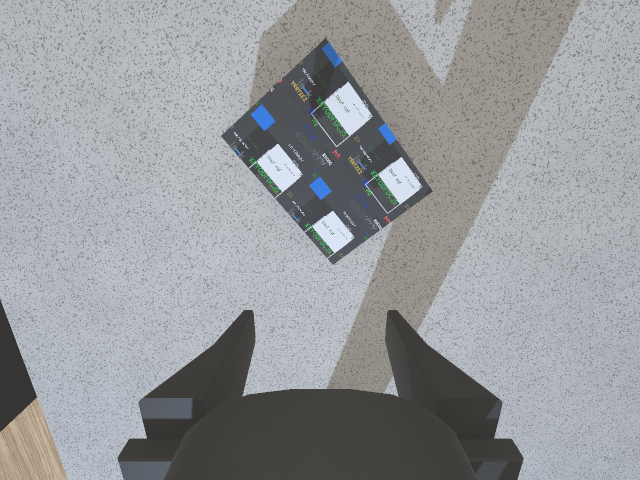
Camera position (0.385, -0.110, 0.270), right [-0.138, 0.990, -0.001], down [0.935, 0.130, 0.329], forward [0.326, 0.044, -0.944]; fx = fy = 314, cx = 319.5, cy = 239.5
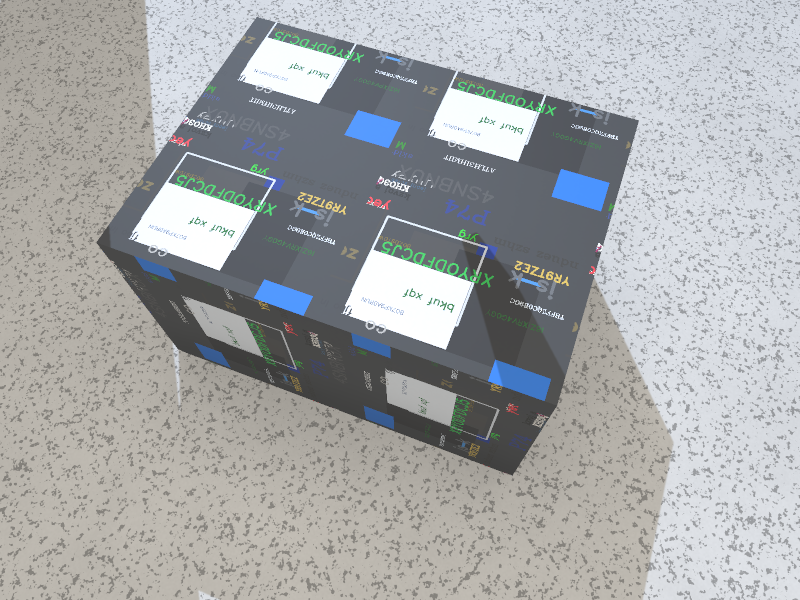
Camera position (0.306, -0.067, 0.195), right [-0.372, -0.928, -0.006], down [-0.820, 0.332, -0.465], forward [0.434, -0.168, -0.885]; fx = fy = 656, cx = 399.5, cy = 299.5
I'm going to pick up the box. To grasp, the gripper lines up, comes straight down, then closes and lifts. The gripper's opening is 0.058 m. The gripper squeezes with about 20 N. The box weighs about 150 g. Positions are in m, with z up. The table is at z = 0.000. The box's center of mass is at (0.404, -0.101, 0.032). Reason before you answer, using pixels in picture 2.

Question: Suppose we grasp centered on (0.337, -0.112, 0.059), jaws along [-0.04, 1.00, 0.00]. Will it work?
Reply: Open fingertips: (422, 461) and (656, 356)
Their height above the table: 0.059 m
Way in: clear.
The fingers overlap it by 0.005 m from their tips.
They meet a corner or a slope.
That's too steep for friction to hold.
Answer: No
